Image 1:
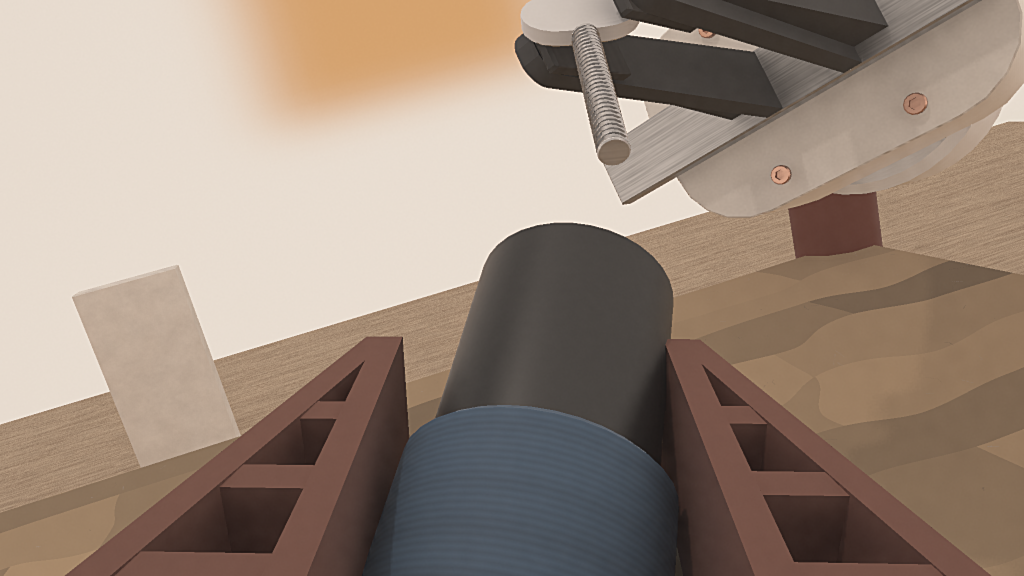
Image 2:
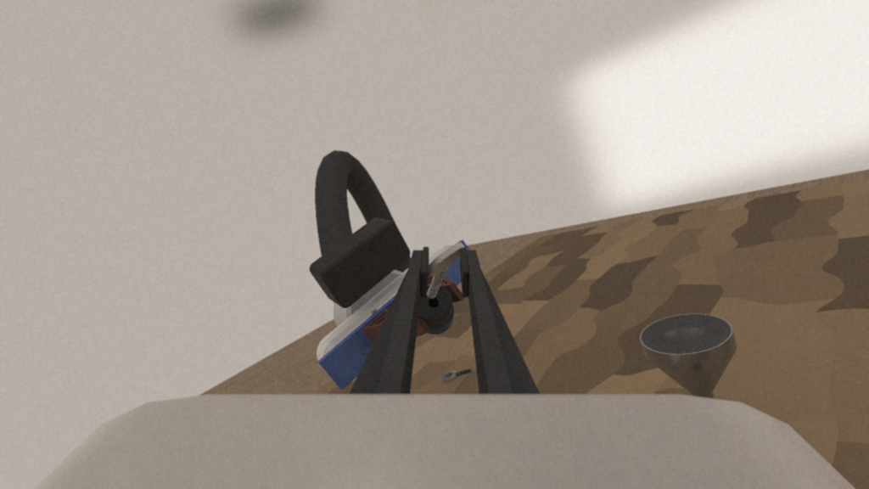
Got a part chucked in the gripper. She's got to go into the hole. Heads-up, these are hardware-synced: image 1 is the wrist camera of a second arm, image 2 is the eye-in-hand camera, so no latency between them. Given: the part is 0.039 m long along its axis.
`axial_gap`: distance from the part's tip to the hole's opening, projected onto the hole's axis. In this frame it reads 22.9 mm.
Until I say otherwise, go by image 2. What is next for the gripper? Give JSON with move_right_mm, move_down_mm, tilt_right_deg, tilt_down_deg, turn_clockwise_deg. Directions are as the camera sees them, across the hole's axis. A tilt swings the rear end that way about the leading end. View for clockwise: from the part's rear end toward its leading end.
{"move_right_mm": 0.4, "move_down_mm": -1.2, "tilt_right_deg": -11, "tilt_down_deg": 9, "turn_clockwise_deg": 0}
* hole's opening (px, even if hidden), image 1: [576, 292]
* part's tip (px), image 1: [614, 152]
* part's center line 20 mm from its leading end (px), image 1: [591, 62]
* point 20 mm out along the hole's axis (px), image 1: [601, 162]
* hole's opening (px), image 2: [433, 302]
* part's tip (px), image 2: [431, 294]
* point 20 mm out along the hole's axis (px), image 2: [432, 293]
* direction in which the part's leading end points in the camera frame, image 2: [-0.19, 0.50, 0.85]
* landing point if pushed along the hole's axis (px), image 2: [432, 305]
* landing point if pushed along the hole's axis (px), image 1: [587, 298]

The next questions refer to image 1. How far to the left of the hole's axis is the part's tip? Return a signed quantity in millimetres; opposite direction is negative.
-1.2
